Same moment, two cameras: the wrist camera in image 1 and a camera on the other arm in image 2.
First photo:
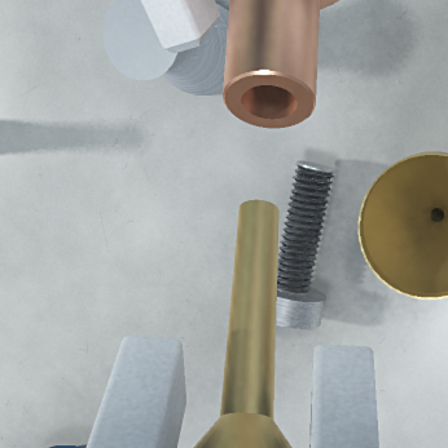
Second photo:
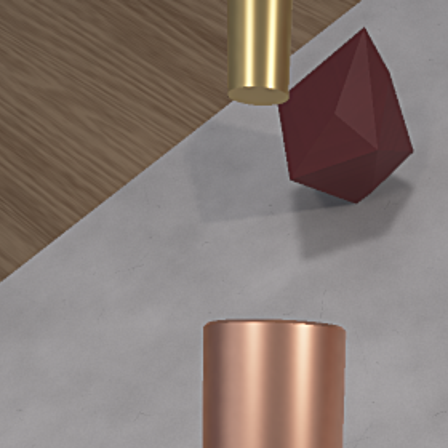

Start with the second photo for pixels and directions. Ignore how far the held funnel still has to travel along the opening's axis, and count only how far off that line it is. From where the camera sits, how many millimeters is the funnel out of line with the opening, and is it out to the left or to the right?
2.3 mm, to the left
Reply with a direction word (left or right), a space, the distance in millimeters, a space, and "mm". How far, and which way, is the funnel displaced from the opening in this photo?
left 2.3 mm
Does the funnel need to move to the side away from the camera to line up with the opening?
Yes
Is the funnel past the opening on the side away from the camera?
No
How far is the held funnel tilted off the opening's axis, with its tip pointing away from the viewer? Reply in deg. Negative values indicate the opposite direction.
0
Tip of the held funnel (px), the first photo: x=259, y=209
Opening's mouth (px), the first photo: x=269, y=102
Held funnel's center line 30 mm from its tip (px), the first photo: x=248, y=388
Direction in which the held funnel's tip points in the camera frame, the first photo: [0.03, -0.97, 0.25]
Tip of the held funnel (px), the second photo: x=258, y=96
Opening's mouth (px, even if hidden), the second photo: x=275, y=326
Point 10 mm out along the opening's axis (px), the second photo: x=276, y=234
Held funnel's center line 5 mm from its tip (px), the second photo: x=259, y=46
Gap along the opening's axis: 23.3 mm
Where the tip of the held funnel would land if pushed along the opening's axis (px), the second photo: x=254, y=321
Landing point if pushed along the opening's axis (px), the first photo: x=266, y=84
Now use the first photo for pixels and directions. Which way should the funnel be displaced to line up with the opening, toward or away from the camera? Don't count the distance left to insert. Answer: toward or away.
away
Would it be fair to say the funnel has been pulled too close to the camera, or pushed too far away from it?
pulled
